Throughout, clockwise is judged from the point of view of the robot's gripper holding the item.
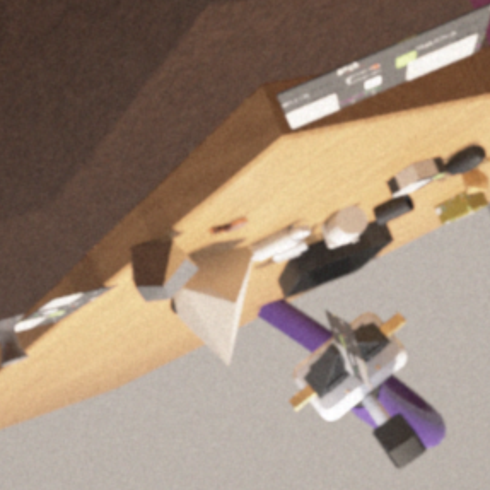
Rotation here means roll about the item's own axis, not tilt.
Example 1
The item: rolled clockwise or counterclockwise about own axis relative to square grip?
Counterclockwise
